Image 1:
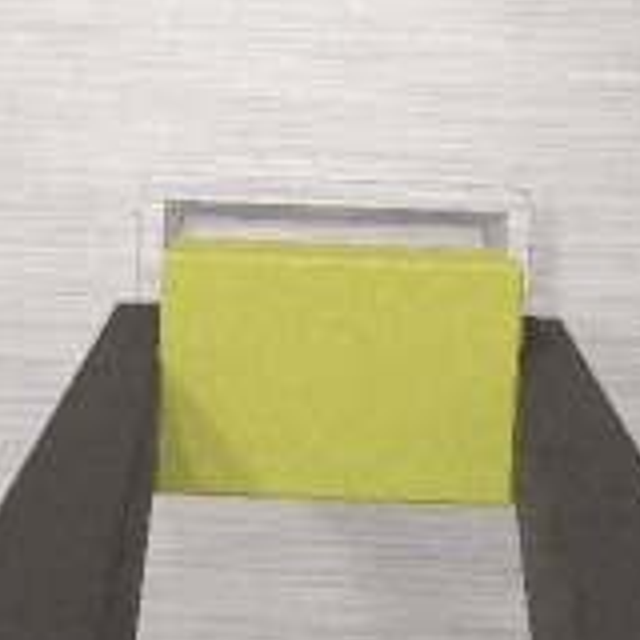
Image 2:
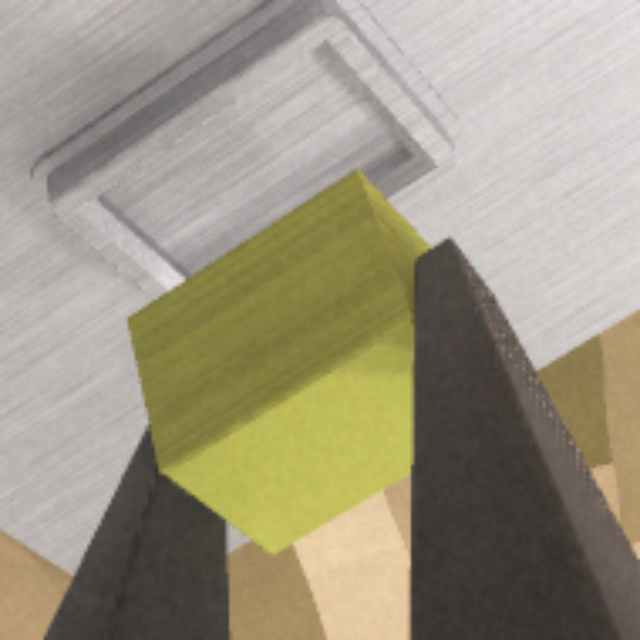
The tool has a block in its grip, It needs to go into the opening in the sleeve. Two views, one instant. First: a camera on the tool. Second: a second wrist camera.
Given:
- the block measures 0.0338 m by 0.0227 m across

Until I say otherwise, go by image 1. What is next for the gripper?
It's lined up and straight, so slide it straight in.
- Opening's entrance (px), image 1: [331, 329]
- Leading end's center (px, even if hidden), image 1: [334, 350]
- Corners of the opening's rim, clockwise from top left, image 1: [181, 217], [490, 229], [481, 439], [173, 428]
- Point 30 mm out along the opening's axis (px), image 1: [336, 360]
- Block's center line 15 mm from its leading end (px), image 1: [336, 367]
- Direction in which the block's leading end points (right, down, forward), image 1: [0.01, -0.06, 1.00]
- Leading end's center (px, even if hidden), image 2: [290, 290]
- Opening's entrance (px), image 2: [259, 187]
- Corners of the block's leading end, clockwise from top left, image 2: [131, 315], [354, 169], [445, 266], [232, 399]
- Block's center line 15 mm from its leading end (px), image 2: [318, 379]
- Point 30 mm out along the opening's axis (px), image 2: [310, 351]
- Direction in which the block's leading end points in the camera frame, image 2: [-0.21, -0.68, 0.70]
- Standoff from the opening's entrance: 19.6 mm
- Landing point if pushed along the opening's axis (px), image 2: [258, 186]
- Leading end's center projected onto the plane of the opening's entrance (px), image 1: [331, 330]
